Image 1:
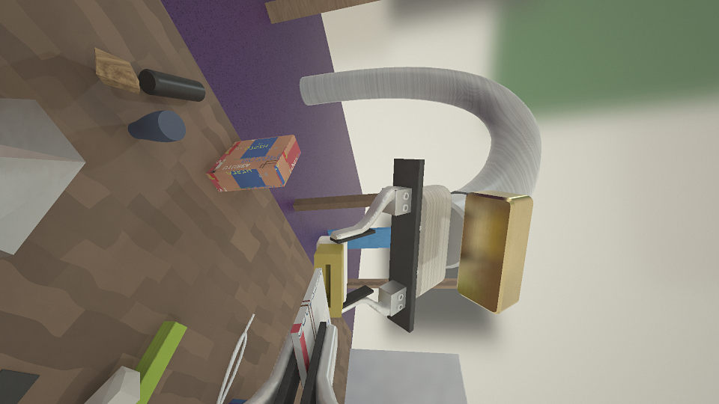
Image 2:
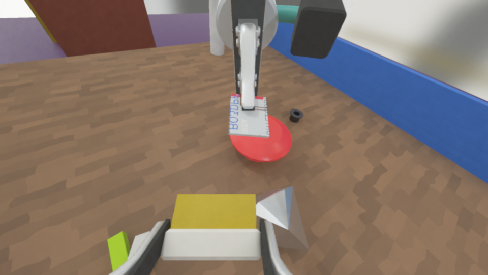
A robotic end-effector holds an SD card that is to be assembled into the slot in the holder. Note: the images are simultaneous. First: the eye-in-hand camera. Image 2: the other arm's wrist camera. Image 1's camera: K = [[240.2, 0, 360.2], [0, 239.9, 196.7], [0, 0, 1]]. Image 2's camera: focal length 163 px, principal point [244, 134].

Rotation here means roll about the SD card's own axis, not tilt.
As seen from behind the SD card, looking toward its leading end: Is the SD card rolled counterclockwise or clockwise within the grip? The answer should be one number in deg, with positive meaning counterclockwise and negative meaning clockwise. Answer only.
+9
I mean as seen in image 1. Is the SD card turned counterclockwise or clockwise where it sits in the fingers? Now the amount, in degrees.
counterclockwise, 9 degrees
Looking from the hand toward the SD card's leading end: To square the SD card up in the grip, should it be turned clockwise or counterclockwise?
clockwise
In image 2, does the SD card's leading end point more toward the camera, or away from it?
toward
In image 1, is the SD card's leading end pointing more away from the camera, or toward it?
away
